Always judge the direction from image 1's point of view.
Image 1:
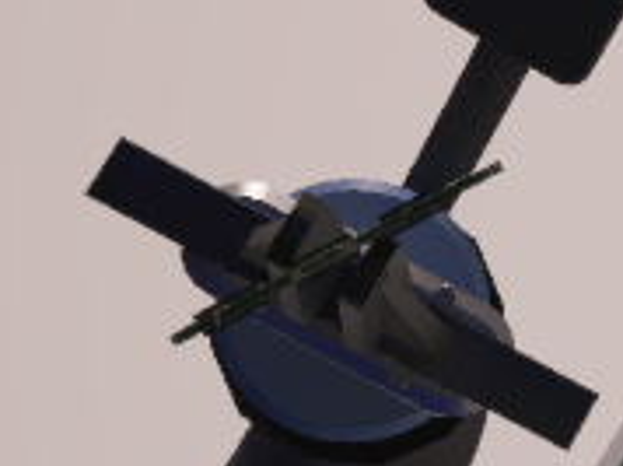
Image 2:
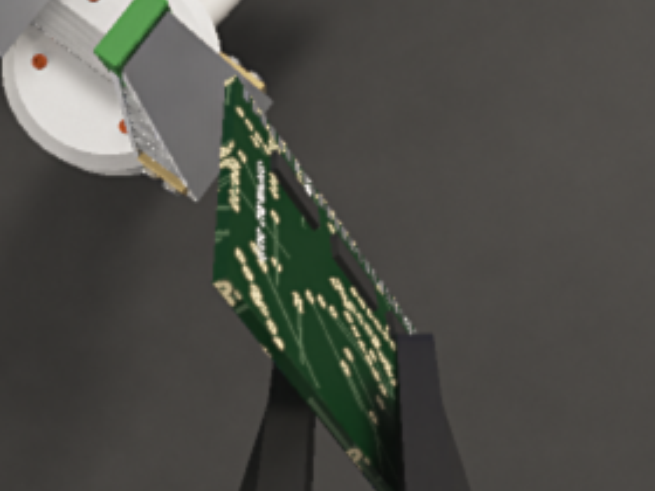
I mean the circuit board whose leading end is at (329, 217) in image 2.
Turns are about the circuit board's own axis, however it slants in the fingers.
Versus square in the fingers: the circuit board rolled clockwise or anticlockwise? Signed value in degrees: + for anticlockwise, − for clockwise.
-31
